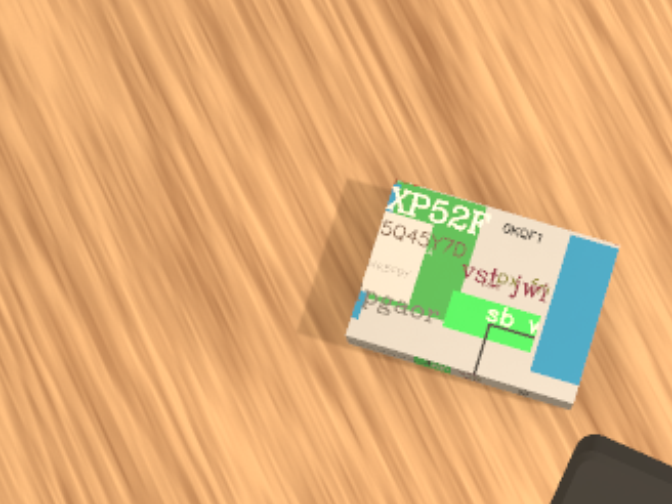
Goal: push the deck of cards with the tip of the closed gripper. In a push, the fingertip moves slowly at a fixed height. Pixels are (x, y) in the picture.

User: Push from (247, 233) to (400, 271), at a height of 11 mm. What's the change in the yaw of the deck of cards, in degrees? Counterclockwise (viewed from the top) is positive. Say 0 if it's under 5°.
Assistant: 0
